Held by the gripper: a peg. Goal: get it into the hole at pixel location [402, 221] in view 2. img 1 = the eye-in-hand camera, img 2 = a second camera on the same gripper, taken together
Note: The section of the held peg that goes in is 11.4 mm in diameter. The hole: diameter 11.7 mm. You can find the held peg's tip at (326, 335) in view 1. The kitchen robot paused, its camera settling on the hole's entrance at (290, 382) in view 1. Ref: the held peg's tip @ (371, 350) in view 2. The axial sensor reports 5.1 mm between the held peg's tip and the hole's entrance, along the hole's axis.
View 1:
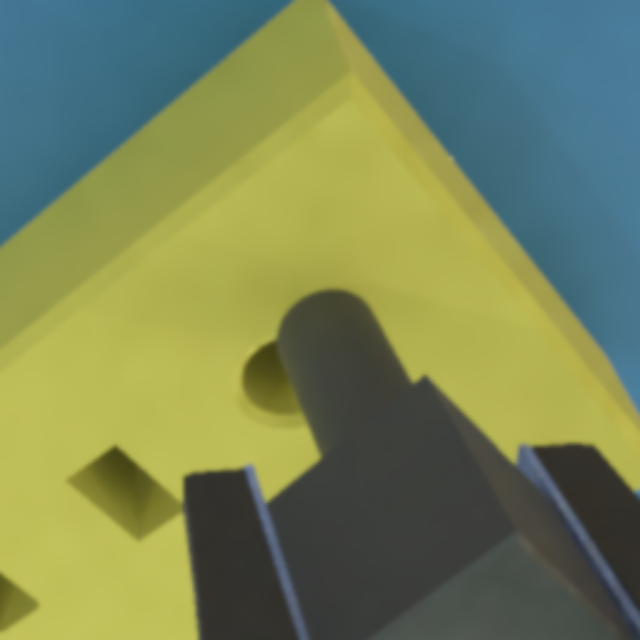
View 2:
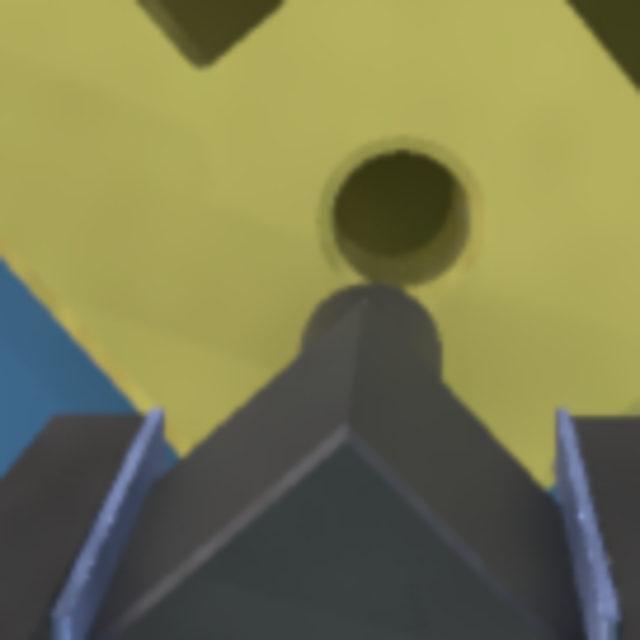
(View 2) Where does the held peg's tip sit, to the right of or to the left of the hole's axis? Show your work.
Tip at (371, 350), hole at (402, 221)
Gap along the axis ≈ 5.1 mm
Pushed straight in, it lands at (369, 338)
Its miss has a component of 33.6 px left
Scale that way ≈ 12.01 px/mm
Offset = 33.6 / 12.01 = 2.8 mm
Answer: left
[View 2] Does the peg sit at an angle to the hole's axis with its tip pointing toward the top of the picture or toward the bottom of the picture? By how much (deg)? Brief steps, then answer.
Tip at (371, 350)
50 mm back along its center line: (342, 617)
If it were straight, that would be at (402, 533)
The difference has a component of 84.9 px toward the bottom of the picture
At about 18.01 px/mm, that's 84.9 / 18.01 = 4.7 mm
Its back end leans asin(4.7 / 50) = 5° that way, so its tip points toward the top of the picture
Answer: 5° up
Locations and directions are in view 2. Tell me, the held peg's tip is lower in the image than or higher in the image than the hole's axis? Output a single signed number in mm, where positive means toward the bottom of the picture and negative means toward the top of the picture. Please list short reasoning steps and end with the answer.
Tip at (371, 350), hole at (402, 221)
Gap along the axis ≈ 5.1 mm
Pushed straight in, it lands at (369, 338)
Its miss has a component of 116.8 px toward the bottom of the picture
Scale that way ≈ 11.79 px/mm
Offset = 116.8 / 11.79 = 9.9 mm
Answer: +9.9
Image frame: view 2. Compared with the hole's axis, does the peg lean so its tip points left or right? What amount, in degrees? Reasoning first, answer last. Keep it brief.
Tip at (371, 350)
50 mm back along its center line: (342, 617)
If it were straight, that would be at (402, 533)
The difference has a component of 60.3 px left
At about 18.95 px/mm, that's 60.3 / 18.95 = 3.2 mm
Its back end leans asin(3.2 / 50) = 4° that way, so its tip points right
Answer: 4° right
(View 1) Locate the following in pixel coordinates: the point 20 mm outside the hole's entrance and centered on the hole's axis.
(314, 487)
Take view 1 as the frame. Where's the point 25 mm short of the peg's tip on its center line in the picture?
(383, 453)
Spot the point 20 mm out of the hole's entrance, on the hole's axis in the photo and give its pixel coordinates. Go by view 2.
(416, 255)
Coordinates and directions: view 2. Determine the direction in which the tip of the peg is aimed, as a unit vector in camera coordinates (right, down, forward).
[0.00, -0.27, 0.96]
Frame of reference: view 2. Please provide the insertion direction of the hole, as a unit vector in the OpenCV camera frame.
[-0.06, -0.18, 0.98]
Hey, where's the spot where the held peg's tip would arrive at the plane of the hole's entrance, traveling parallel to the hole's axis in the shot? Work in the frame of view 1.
(319, 311)
